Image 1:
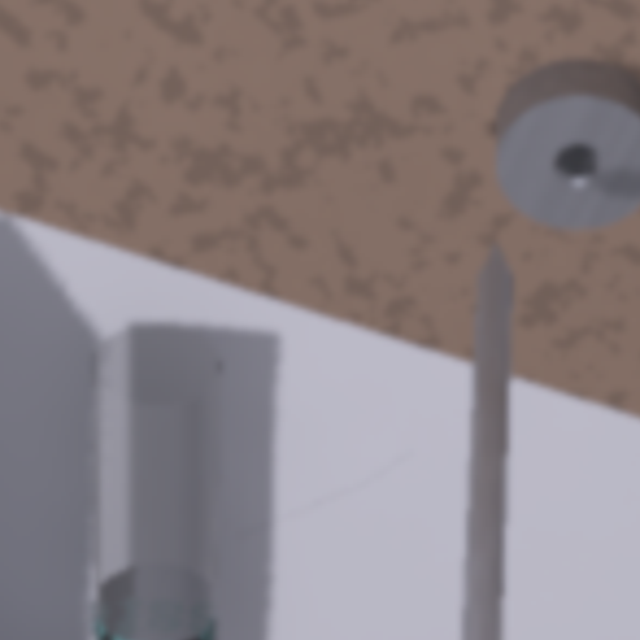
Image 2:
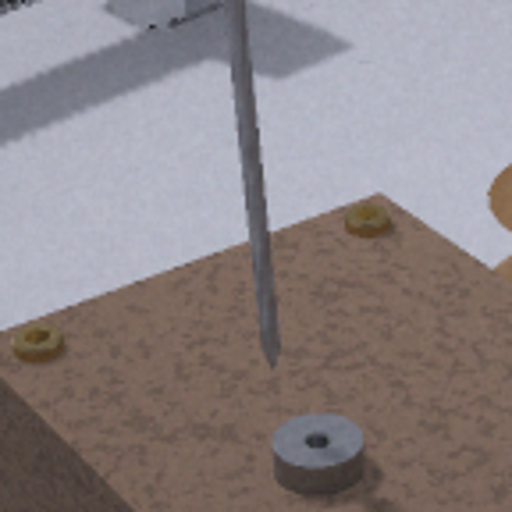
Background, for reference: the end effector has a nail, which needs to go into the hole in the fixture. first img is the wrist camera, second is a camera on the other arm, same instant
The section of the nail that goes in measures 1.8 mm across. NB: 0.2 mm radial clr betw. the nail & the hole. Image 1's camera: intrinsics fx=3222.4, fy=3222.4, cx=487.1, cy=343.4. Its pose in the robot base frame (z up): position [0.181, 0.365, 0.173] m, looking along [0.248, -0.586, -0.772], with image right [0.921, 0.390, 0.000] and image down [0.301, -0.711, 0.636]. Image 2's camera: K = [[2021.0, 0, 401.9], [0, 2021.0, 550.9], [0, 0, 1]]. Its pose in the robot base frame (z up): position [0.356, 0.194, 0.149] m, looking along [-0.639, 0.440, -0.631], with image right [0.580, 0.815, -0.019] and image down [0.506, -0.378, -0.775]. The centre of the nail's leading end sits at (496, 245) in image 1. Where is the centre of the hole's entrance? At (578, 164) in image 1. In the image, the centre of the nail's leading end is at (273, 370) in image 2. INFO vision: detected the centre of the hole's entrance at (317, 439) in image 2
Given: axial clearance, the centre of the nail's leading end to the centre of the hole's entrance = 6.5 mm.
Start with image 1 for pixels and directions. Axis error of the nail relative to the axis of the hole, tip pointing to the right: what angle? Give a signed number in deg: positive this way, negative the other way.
1

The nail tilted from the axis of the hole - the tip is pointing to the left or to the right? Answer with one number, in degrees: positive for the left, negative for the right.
-1

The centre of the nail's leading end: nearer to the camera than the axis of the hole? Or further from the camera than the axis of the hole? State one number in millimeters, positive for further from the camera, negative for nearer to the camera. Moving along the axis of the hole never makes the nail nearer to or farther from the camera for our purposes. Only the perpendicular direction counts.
0.2

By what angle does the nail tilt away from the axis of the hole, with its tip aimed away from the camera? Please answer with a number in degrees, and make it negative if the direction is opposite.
-1

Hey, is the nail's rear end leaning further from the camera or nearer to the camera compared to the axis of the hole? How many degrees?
Further, 1°

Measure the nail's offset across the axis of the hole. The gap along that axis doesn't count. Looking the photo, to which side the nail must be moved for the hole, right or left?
Right

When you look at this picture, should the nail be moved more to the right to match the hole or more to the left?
right
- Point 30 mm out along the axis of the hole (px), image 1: (593, 558)
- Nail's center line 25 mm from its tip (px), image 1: (483, 593)
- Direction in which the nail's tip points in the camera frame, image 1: [0.03, -0.65, 0.76]
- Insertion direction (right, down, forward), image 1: [0.00, -0.64, 0.77]
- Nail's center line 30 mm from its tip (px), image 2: (241, 71)
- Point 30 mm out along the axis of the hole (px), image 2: (301, 152)
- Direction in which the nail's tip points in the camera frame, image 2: [0.05, 0.77, 0.63]
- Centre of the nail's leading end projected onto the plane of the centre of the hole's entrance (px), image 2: (277, 428)
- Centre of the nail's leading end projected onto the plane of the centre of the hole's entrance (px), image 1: (496, 168)

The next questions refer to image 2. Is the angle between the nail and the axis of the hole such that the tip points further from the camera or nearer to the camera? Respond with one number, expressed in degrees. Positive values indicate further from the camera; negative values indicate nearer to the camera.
0
